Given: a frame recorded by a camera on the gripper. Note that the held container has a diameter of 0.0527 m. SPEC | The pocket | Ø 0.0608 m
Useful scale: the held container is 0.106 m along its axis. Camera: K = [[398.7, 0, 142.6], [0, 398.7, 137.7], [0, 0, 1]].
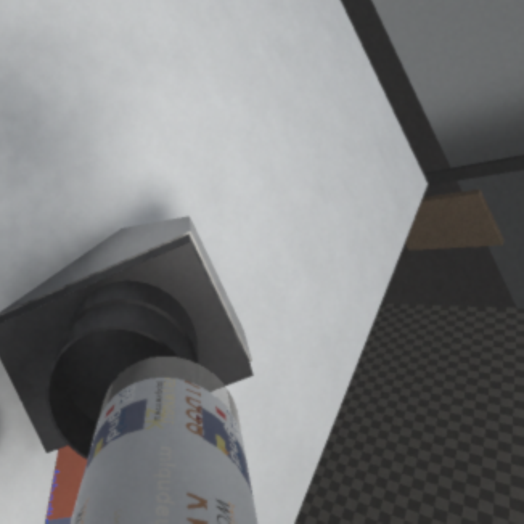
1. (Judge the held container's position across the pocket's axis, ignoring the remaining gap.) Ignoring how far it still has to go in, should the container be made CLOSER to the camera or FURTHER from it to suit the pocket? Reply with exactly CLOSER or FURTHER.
FURTHER

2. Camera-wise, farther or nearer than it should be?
Nearer

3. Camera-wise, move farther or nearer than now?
Farther

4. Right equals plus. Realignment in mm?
-21 mm

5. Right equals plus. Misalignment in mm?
21 mm

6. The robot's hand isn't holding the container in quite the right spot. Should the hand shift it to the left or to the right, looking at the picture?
It should shift it to the left.
